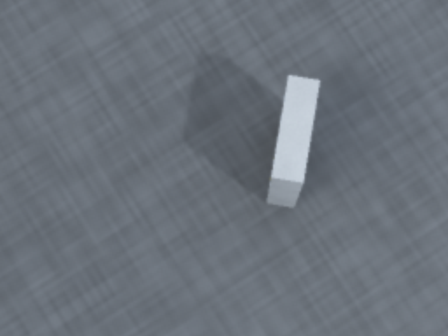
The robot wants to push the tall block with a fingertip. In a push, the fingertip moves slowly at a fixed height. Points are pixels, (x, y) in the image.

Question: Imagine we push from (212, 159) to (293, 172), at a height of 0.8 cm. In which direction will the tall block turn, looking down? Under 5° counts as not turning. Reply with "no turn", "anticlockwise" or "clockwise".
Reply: anticlockwise

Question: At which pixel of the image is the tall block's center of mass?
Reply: (291, 146)

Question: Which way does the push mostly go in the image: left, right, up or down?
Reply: right
